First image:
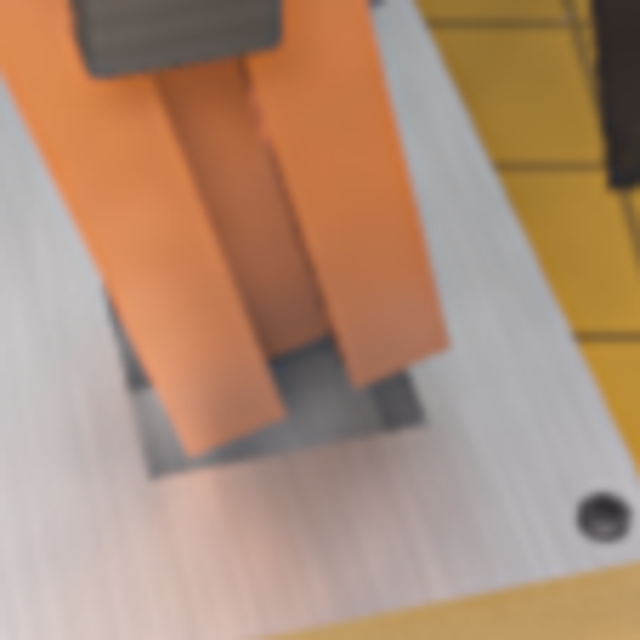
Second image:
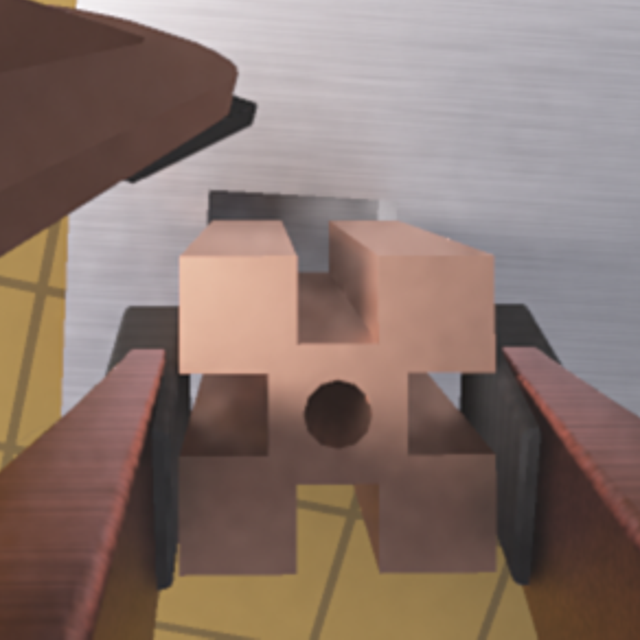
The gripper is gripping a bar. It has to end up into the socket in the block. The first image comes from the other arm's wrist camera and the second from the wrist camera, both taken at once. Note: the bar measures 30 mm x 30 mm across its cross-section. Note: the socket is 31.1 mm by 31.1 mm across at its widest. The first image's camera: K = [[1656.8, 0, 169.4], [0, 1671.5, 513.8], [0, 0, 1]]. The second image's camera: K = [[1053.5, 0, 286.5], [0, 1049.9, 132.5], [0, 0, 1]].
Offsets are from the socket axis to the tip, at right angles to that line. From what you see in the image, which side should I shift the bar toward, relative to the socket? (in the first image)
The left
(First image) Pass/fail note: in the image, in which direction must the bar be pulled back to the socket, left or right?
Left
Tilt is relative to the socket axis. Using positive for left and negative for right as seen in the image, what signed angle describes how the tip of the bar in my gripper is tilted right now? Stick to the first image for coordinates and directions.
-12°
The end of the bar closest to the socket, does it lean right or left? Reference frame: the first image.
It leans right.
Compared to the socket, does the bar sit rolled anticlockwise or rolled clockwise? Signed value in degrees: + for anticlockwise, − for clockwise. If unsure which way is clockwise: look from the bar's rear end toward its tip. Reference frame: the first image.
4
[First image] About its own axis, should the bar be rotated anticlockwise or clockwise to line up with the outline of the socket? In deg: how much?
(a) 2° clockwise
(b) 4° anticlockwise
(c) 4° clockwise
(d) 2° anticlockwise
c
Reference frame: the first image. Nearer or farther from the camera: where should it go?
nearer
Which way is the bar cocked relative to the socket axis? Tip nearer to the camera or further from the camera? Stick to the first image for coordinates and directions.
Further
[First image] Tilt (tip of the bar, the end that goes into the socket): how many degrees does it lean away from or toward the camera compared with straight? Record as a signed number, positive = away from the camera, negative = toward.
4°
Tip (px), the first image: [278, 305]
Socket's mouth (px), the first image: [258, 349]
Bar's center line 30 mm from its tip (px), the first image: [206, 110]
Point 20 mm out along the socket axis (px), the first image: [251, 216]
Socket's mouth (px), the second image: [296, 285]
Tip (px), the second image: [305, 312]
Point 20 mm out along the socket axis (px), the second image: [303, 330]
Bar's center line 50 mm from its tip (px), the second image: [324, 371]
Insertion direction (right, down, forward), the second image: [-0.04, -0.19, 0.98]
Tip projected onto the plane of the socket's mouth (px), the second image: [303, 301]
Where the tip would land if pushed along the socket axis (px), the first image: [279, 336]
